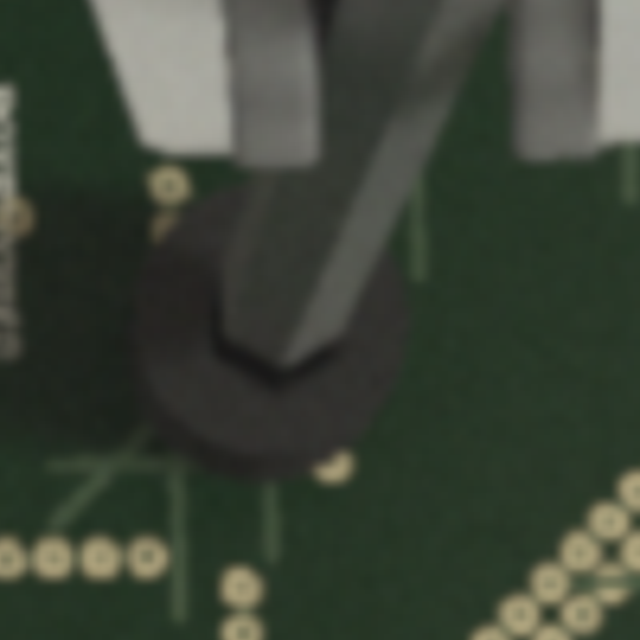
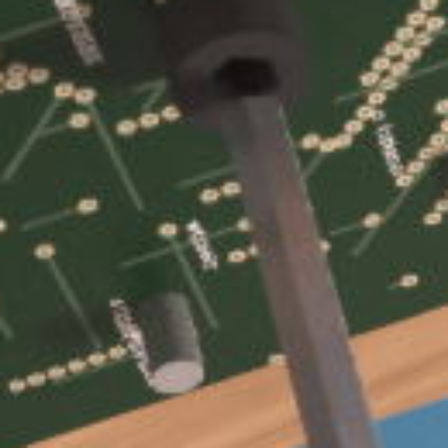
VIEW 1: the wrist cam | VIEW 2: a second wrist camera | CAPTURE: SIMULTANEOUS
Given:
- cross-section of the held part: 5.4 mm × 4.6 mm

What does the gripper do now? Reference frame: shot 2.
It's lined up and straight, so push it straight in.
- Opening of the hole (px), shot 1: x=271, y=318
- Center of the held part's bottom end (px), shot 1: x=280, y=303
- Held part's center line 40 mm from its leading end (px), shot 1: x=377, y=61
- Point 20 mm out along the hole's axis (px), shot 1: x=311, y=216
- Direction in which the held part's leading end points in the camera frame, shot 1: [-0.11, 0.04, 0.99]
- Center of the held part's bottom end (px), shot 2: x=251, y=114
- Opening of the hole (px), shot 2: x=241, y=83
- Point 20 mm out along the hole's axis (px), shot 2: x=296, y=278
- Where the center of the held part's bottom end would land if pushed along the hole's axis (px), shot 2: x=242, y=83
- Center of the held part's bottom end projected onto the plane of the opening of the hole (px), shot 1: x=274, y=319
